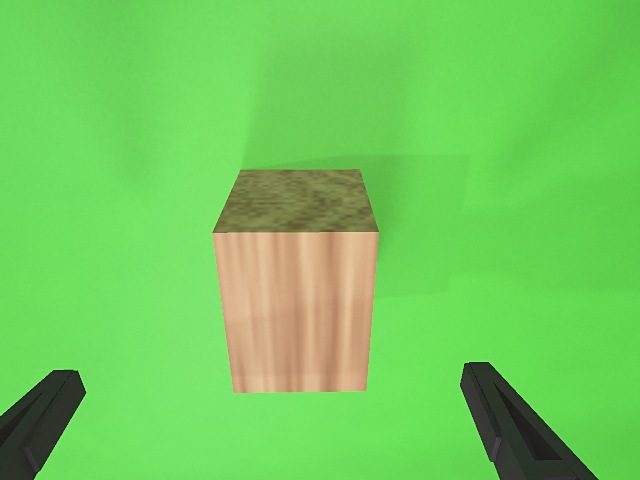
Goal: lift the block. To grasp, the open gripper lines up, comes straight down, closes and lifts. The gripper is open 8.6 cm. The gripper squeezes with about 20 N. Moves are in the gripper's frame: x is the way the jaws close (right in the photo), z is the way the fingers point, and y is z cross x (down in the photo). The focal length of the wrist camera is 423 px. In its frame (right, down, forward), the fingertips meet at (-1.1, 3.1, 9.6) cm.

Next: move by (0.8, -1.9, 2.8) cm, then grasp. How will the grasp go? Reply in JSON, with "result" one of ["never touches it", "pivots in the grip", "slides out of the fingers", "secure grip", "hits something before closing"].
{"result": "secure grip"}

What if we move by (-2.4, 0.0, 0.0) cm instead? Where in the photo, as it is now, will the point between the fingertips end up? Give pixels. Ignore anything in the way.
(165, 379)

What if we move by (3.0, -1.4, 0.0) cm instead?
(410, 327)

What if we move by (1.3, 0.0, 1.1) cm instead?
(329, 344)

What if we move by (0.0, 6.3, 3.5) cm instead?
(291, 428)

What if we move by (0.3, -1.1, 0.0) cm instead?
(285, 341)

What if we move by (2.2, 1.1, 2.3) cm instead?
(356, 341)
